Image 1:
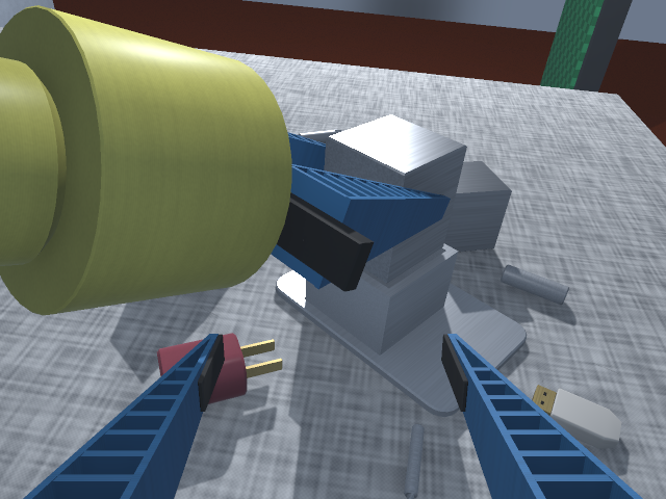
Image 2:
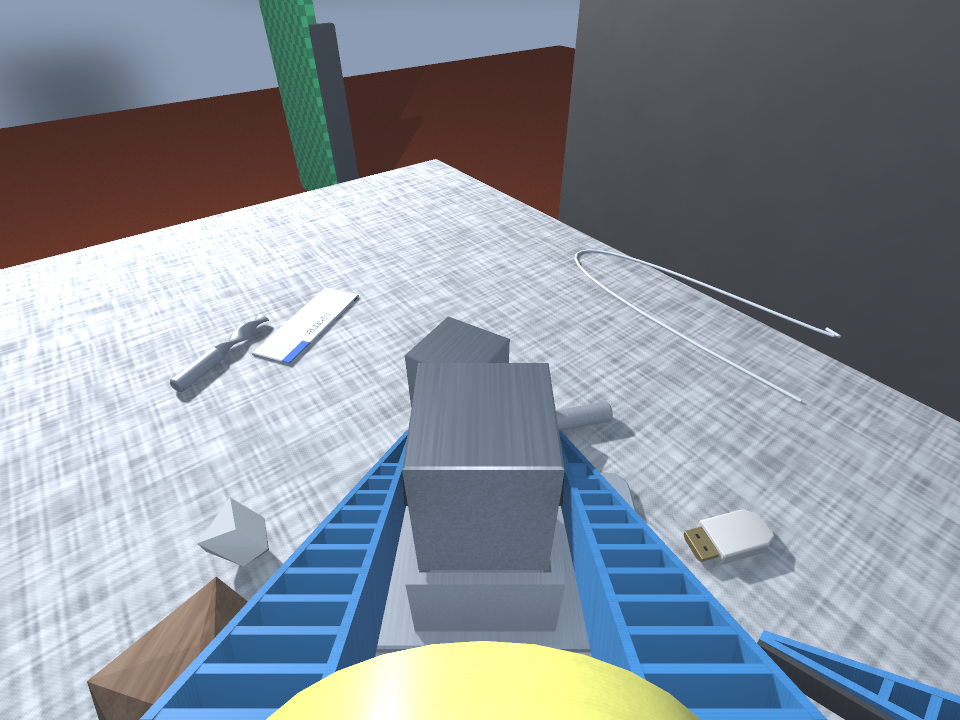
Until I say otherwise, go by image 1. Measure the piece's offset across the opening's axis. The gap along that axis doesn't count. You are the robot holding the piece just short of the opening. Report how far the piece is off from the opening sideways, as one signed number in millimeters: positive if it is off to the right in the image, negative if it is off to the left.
-1 mm

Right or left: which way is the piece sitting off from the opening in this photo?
left
